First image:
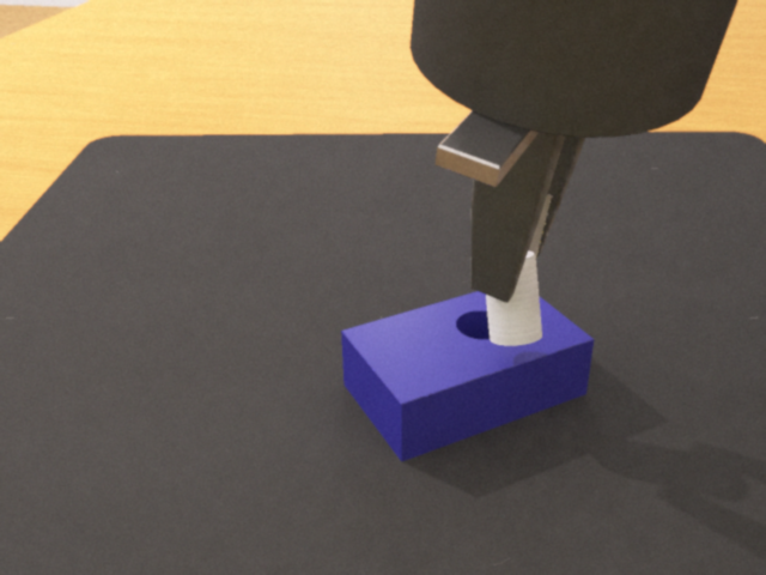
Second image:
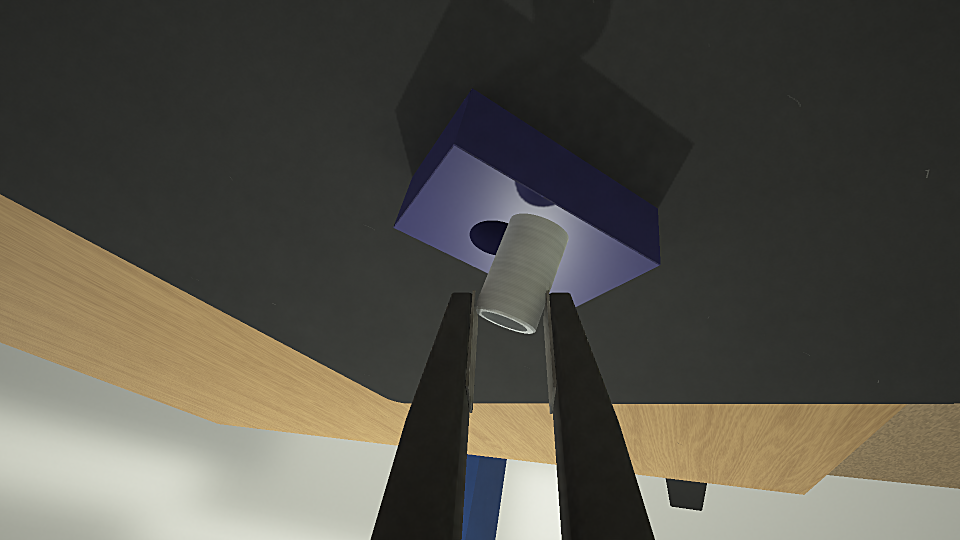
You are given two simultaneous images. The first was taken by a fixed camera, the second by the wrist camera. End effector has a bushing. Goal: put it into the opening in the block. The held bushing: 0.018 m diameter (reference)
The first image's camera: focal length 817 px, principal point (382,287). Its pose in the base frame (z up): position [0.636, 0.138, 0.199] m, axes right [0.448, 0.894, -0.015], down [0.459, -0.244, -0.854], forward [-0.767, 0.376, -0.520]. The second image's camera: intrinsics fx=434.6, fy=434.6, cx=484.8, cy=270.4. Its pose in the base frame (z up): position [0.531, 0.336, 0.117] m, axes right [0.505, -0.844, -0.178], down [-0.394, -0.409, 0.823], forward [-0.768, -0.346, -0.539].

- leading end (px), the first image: (516,337)
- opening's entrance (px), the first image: (481,324)
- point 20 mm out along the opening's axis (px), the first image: (484,279)
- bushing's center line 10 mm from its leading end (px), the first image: (513,309)
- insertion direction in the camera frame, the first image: [0.01, 0.85, 0.52]
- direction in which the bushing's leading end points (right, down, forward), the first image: [0.13, 0.97, 0.23]
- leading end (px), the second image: (539,229)
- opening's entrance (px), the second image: (497,239)
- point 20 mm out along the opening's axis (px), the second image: (487,287)
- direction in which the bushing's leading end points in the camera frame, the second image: [0.36, -0.89, 0.27]
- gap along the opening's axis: 9 mm
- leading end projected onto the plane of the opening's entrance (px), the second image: (542,206)
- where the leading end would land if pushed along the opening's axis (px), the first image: (514,358)

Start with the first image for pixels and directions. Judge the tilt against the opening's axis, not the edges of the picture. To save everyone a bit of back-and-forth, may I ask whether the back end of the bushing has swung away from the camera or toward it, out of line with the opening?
Away

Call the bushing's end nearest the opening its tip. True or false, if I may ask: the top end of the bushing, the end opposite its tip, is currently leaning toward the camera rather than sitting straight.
False

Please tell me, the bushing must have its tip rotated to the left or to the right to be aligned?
To the left.

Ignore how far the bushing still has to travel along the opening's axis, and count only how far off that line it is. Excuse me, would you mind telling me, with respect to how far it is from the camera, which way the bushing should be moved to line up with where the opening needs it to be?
Farther from the camera

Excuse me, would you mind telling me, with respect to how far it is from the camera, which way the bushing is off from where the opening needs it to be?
Too near the camera

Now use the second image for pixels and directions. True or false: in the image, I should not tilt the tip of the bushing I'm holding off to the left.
False

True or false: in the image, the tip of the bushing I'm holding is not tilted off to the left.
True
